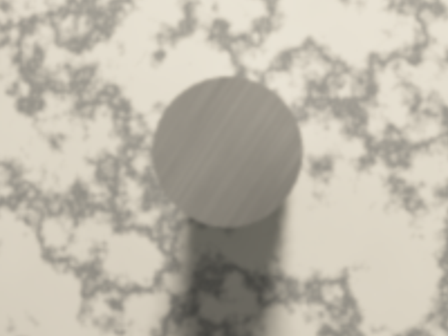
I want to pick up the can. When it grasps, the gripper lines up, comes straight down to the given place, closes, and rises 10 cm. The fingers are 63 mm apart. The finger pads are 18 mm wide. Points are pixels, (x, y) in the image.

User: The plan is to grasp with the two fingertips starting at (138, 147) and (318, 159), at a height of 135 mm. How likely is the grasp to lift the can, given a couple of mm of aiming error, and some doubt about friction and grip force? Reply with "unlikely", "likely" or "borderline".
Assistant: borderline
